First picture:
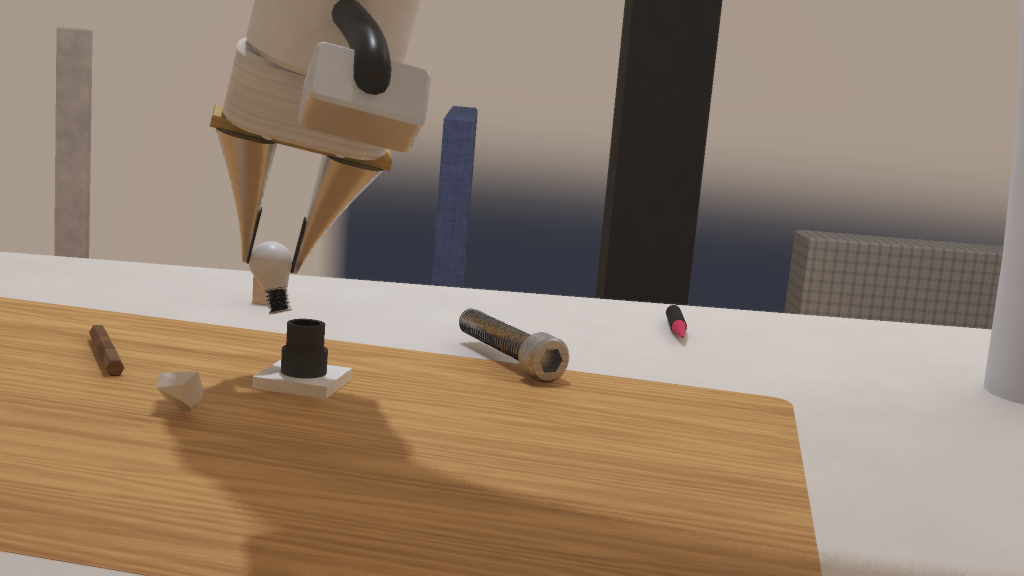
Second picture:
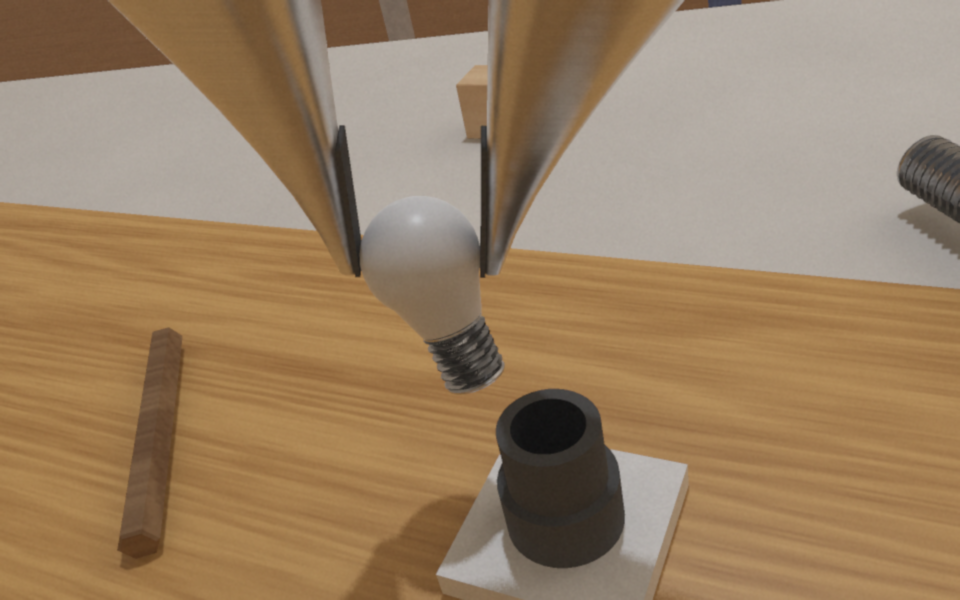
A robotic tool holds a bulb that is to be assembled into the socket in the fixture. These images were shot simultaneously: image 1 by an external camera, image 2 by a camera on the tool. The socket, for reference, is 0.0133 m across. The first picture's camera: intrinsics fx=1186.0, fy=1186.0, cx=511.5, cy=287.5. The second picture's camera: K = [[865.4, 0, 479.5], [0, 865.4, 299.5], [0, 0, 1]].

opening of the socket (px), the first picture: (306, 323)
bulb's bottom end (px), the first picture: (280, 312)
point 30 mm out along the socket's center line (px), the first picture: (309, 262)
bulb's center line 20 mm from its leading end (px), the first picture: (272, 272)
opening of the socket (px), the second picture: (547, 425)
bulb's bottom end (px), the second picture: (476, 378)
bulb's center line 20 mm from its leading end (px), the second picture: (432, 283)
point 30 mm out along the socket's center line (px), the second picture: (521, 287)
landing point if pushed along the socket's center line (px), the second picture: (478, 386)
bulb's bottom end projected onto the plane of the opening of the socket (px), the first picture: (280, 316)

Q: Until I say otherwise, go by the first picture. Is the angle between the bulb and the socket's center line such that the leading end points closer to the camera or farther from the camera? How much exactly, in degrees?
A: 16° closer

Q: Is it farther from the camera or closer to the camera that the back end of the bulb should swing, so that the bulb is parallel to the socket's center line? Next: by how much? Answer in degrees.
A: 16° closer

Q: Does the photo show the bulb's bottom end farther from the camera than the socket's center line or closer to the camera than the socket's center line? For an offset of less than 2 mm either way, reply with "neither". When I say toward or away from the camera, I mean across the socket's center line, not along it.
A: farther

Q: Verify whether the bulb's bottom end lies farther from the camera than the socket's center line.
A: yes

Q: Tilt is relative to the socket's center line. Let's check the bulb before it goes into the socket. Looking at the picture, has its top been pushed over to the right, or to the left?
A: Left

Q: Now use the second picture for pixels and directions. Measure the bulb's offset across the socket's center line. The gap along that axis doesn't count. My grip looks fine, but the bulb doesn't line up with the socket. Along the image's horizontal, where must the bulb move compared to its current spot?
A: To the right of it.

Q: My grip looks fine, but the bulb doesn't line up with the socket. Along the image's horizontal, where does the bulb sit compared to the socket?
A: To the left of it.
